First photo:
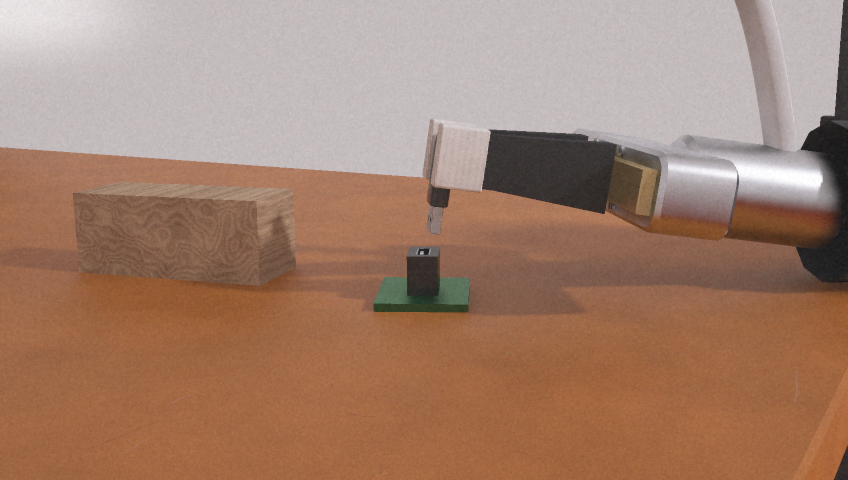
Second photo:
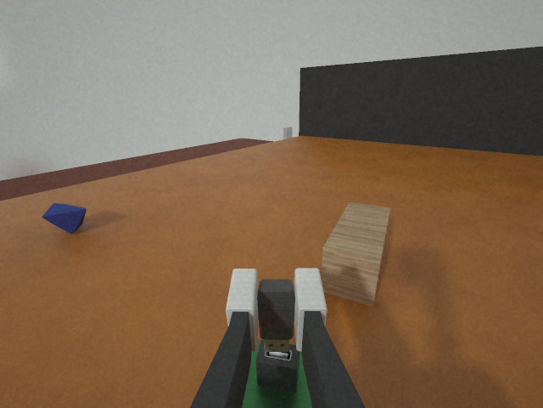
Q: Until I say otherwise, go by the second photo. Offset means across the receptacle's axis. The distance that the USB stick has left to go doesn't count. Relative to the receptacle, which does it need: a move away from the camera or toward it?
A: away
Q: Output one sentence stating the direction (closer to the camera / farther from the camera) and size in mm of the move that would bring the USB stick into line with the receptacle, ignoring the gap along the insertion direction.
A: Move it 4.0 mm farther from the camera.
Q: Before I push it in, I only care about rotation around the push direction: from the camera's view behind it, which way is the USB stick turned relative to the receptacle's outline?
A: Counterclockwise
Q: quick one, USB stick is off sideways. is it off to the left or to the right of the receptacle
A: to the left
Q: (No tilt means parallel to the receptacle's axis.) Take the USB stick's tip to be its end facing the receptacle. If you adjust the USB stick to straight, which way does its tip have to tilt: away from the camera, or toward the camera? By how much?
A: Toward the camera, 8 degrees
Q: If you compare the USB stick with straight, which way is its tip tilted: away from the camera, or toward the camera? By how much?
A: Away from the camera, 8 degrees
